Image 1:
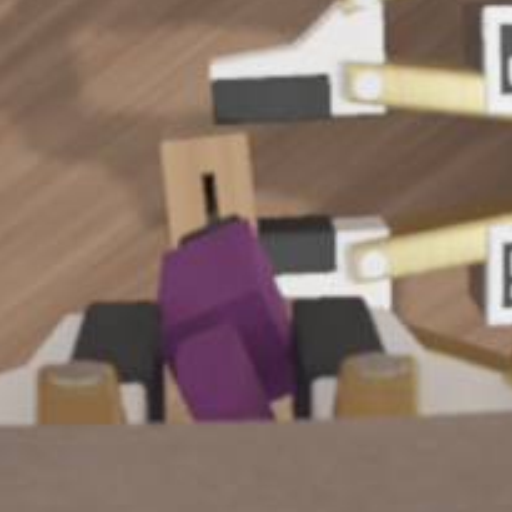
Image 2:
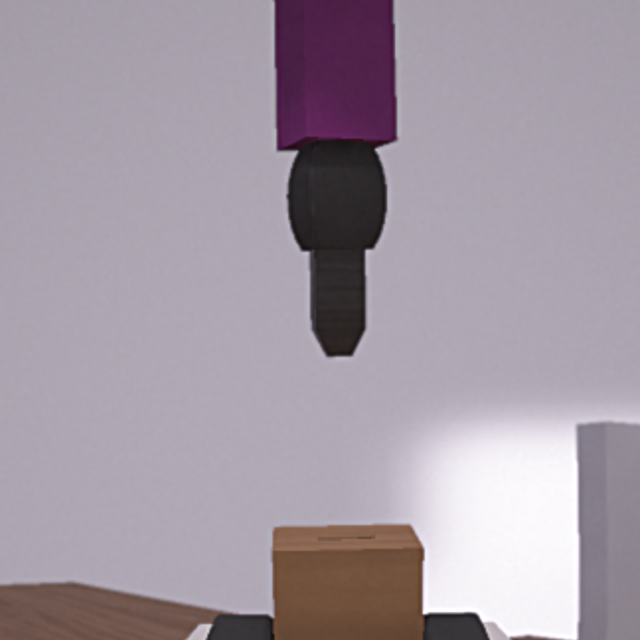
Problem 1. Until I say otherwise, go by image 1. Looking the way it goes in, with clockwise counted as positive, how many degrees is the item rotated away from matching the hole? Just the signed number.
-18

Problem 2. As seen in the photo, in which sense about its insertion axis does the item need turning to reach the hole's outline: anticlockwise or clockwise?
clockwise

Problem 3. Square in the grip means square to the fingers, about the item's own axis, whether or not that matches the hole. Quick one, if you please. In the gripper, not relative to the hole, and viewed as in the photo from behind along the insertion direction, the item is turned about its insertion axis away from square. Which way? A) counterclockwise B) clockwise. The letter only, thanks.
A

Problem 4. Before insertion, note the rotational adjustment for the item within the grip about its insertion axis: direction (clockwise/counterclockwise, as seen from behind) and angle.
Clockwise, 22°

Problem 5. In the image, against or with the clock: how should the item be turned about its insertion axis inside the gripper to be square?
with the clock

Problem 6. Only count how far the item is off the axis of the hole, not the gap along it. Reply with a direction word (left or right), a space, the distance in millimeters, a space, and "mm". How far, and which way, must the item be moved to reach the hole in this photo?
left 1.8 mm

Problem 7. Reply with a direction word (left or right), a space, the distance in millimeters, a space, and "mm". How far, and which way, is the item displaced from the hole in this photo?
right 1.8 mm

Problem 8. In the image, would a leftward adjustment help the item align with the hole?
Yes
